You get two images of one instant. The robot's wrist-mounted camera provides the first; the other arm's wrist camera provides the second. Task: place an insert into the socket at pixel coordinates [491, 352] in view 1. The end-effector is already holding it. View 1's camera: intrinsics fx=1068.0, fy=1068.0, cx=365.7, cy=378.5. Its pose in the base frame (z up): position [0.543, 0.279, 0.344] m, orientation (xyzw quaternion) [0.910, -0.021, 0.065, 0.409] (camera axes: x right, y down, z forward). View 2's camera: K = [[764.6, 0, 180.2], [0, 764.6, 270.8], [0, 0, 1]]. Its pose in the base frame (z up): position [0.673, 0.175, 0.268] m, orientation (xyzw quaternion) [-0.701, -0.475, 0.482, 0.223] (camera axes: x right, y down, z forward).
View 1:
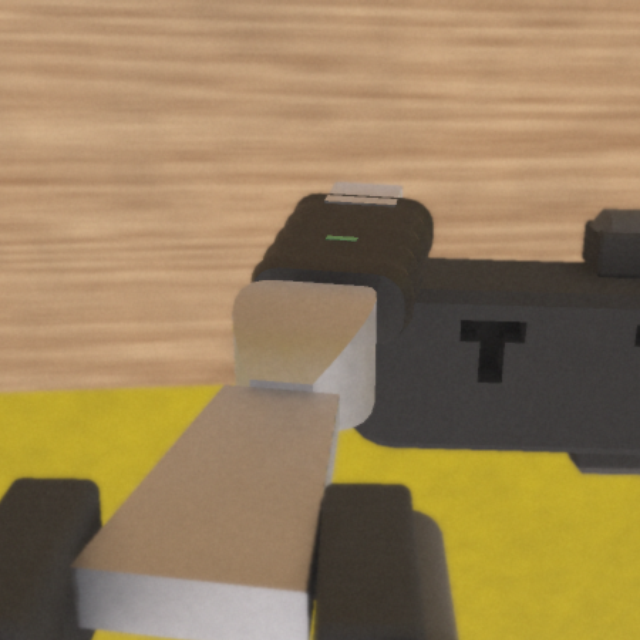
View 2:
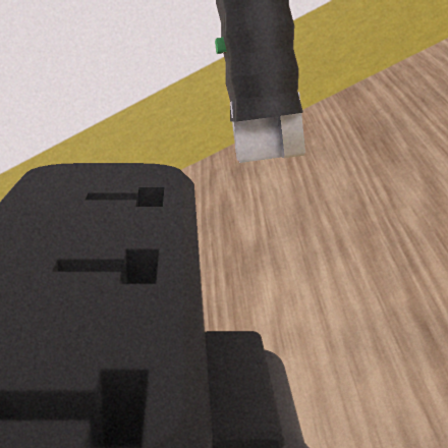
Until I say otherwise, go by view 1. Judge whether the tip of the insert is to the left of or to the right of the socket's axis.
Left
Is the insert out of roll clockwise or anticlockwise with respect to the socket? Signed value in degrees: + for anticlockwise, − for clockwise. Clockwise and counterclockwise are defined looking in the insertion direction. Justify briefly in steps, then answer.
Across its tip, its midline runs from x=337, y=213 to x=400, y=216
Matched to the socket, that would run from x=337, y=212 to x=400, y=217
So it's rolled about 1° anticlockwise
=> 1
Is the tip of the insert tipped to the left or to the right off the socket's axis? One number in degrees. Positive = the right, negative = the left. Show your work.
Tip at x=369, y=214
50 mm back along its center line: x=298, y=368
If it were straight, that would be at x=373, y=313
The difference has a component of 87.7 px to the left
At about 9.55 px/mm, that's 87.7 / 9.55 = 9.2 mm
Its rear end leans asin(9.2 / 50) = 11° that way, so its tip points to the right
=> 11
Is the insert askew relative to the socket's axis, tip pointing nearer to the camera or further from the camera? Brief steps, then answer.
Tip at x=369, y=214
50 mm back along its center line: x=298, y=368
If it were straight, that would be at x=373, y=313
The difference has a component of 39.1 px further from the camera
At about 9.17 px/mm, that's 39.1 / 9.17 = 4.3 mm
Its rear end leans asin(4.3 / 50) = 5° that way, so its tip points nearer to the camera
=> Nearer
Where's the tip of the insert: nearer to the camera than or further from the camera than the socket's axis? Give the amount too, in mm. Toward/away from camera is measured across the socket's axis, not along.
Nearer, 25.7 mm
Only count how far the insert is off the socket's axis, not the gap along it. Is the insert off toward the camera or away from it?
toward
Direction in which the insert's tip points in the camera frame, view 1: [0.15, -0.46, 0.88]
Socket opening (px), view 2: x=125, y=196
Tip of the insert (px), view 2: x=269, y=158
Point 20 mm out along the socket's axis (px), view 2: x=121, y=37
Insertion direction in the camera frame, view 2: [0.00, 0.94, 0.34]
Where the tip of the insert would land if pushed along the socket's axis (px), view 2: x=269, y=164
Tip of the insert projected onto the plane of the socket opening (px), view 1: x=369, y=213
